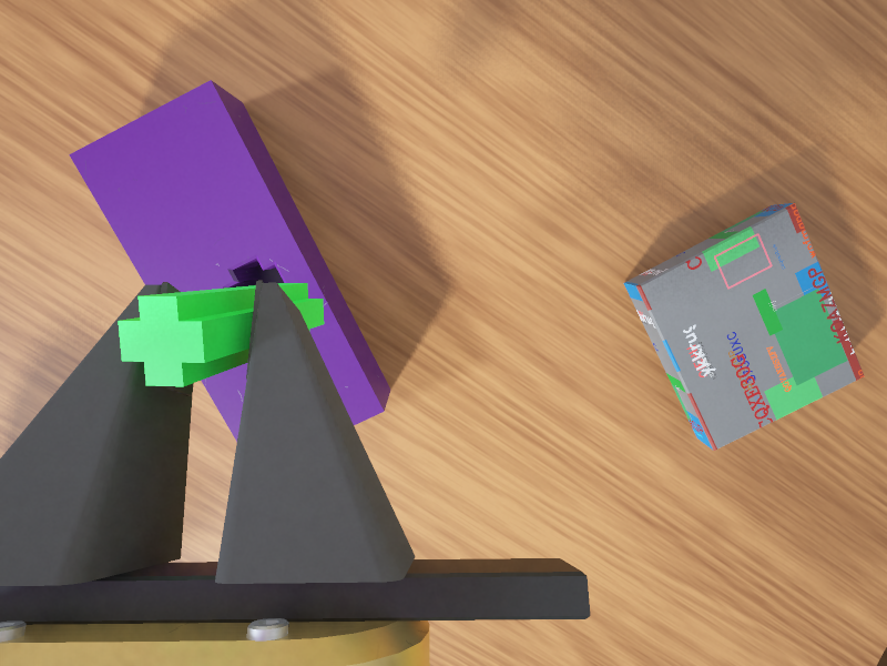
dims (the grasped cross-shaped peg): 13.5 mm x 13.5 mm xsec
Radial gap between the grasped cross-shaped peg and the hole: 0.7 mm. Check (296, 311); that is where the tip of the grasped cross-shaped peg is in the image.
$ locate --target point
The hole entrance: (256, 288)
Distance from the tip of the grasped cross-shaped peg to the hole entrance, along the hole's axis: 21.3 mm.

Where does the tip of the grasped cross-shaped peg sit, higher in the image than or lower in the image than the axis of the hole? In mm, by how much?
9 mm lower
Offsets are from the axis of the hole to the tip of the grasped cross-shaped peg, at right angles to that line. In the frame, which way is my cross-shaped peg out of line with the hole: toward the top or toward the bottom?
bottom
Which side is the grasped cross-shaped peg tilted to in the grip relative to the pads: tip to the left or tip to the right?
Right
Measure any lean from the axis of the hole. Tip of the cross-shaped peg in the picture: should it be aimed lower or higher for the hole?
higher
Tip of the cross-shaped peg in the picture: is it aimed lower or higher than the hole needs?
lower
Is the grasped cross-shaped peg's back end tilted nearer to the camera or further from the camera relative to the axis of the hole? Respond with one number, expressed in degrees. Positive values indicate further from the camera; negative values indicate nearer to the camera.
7.5
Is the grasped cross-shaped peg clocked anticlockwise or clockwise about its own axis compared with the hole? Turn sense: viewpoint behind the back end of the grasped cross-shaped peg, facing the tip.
Clockwise
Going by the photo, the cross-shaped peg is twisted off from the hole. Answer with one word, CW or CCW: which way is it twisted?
CW
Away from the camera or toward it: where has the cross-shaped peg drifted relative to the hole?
Toward it
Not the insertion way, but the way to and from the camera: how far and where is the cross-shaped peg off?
15 mm too close to the camera
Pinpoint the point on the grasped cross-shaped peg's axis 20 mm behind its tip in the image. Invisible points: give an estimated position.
(254, 320)
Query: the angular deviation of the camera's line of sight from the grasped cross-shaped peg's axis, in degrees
24.7
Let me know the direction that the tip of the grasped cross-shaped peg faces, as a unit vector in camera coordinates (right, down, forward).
[0.14, -0.14, 0.98]
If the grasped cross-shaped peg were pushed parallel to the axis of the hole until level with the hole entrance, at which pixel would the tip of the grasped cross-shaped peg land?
(317, 300)
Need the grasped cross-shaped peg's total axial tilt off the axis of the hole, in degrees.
9.1
